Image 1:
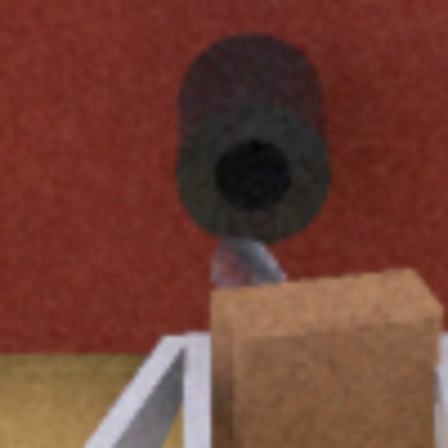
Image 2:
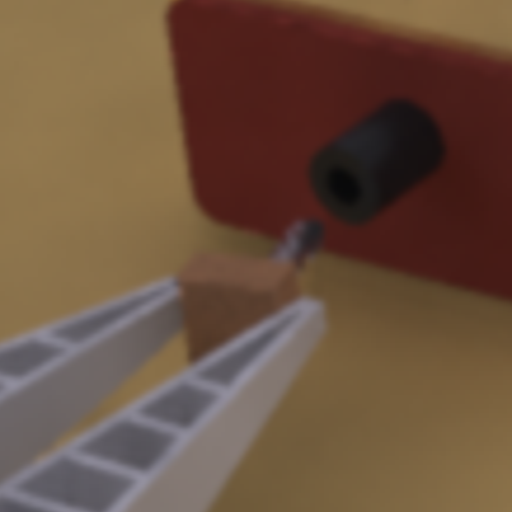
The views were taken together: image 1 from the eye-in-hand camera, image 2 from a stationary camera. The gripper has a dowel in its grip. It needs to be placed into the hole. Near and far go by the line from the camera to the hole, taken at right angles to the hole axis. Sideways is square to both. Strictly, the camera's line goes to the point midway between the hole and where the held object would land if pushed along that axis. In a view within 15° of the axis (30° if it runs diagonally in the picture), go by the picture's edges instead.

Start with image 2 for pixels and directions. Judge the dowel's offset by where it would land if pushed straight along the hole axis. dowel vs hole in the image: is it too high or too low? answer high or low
low
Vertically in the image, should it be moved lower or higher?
Higher
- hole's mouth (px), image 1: (253, 175)
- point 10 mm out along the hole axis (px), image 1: (255, 228)
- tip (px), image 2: (315, 227)
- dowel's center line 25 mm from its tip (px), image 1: (325, 396)
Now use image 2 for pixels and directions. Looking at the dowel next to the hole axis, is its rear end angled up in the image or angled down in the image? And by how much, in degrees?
down, 9°
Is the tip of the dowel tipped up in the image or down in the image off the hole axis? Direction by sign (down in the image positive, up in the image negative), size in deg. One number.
-9
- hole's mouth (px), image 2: (343, 186)
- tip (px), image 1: (232, 254)
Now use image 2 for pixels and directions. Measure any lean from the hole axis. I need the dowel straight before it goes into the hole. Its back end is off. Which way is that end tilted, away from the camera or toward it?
Toward the camera.
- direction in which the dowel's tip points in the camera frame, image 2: [0.31, -0.45, 0.84]
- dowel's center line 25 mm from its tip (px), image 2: (241, 317)
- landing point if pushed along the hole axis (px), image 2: (337, 210)
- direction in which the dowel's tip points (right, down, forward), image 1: [-0.25, -0.43, 0.87]
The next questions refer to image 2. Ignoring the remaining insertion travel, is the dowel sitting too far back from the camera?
Yes.
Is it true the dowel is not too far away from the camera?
No
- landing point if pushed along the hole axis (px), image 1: (232, 226)
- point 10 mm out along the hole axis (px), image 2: (299, 218)
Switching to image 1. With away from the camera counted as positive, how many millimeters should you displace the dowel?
-4.3 mm
